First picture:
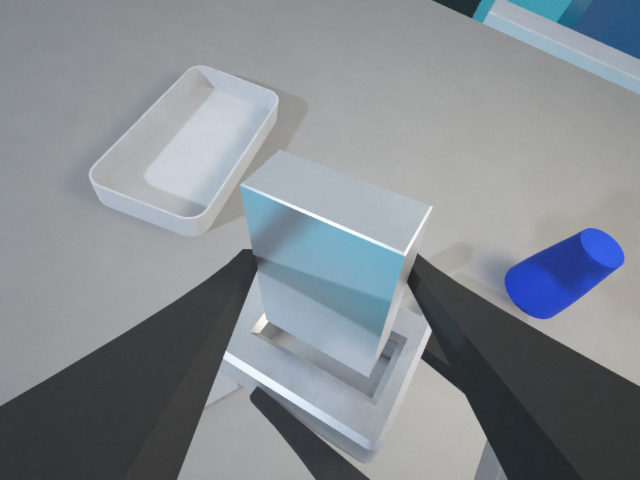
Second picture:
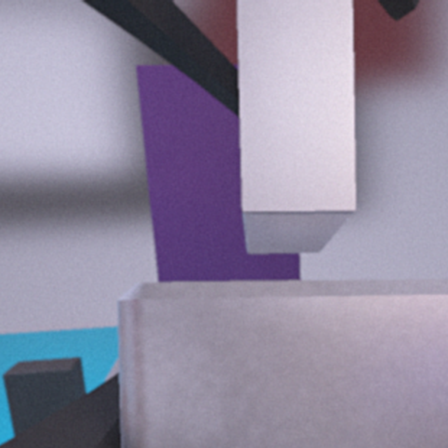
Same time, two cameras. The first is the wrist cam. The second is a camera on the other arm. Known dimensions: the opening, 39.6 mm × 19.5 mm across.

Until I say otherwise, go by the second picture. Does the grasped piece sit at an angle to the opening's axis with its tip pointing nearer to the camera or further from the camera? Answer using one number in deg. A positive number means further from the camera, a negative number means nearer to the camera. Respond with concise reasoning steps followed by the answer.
Tip at x=290, y=237
30 mm back along its center line: x=285, y=31
If it were straight, that would be at x=286, y=31
The difference has a component of 0.0 px nearer to the camera
At about 3.79 px/mm, that's 0.0 / 3.79 = 0.0 mm
Its tail end leans asin(0.0 / 30) = 0° that way
=> 0
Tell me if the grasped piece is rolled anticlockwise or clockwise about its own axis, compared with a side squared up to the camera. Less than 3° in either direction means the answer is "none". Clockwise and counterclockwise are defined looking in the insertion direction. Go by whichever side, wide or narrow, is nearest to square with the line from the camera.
Anticlockwise
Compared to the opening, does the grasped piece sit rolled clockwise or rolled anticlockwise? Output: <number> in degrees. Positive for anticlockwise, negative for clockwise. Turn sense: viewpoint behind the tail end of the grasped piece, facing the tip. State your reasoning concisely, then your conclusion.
Across its tip, its midline runs from x=245, y=238 to x=334, y=237
Matched to the opening, that would run from x=245, y=238 to x=334, y=237
So it's rolled about 0°
=> 0
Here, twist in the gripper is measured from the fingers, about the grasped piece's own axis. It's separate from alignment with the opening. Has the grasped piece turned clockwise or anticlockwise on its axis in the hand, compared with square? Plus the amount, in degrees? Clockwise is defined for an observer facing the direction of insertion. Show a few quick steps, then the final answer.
Across its tip, its midline runs from x=245, y=238 to x=334, y=237
Square in the fingers, that would run from x=251, y=234 to x=325, y=240
So it's rolled about 30° clockwise
=> Clockwise, 30°
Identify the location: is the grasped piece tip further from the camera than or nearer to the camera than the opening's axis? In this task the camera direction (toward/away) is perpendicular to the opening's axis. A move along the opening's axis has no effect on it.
Nearer
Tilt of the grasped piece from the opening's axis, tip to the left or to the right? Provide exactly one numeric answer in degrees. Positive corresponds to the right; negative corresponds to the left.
0
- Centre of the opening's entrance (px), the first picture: x=328, y=335
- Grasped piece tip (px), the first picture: x=326, y=329
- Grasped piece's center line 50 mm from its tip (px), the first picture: x=333, y=203
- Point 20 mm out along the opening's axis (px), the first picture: x=330, y=301
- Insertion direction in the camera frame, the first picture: [-0.02, 0.66, 0.75]
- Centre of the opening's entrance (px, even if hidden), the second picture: x=308, y=295
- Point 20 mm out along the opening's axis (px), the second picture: x=305, y=160
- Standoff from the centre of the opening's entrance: 8.6 mm
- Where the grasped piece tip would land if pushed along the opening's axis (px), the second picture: x=291, y=295
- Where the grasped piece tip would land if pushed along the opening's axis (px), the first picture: x=325, y=342
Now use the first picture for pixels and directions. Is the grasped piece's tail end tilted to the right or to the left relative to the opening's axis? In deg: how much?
0°
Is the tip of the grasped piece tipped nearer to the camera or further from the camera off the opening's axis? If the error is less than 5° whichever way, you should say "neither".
neither
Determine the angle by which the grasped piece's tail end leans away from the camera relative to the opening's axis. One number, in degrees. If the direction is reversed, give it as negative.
0
